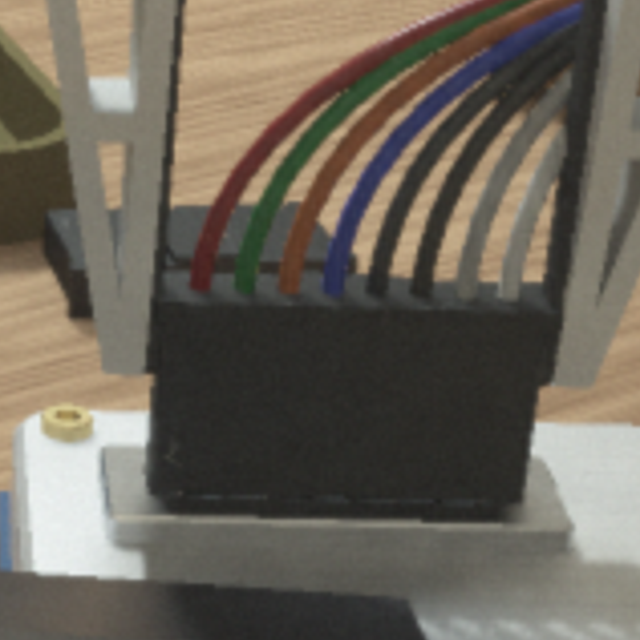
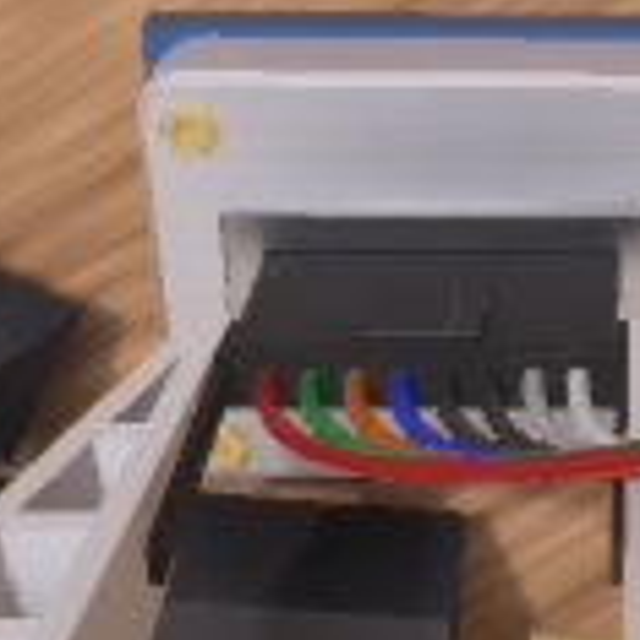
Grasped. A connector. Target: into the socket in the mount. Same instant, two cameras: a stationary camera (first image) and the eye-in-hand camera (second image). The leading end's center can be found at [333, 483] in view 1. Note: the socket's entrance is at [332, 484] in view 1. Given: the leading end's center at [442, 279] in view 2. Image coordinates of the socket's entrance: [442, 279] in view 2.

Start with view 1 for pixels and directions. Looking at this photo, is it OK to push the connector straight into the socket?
Yes. It's lined up and straight, so slide it straight in.

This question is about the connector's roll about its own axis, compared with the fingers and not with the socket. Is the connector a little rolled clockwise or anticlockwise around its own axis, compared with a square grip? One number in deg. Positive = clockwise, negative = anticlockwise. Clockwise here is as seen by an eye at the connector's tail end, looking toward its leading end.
0.0
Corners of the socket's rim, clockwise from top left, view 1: [142, 463], [511, 472], [526, 506], [148, 496]
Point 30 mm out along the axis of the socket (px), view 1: [363, 202]
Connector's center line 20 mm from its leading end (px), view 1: [353, 298]
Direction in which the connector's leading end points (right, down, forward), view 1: [-0.04, 0.91, 0.42]
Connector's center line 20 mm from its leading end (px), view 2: [424, 374]
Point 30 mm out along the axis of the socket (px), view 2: [413, 427]
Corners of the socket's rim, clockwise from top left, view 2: [261, 248], [620, 250], [620, 309], [267, 307]
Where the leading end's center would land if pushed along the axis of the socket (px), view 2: [442, 279]
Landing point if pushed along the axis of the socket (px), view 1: [332, 484]
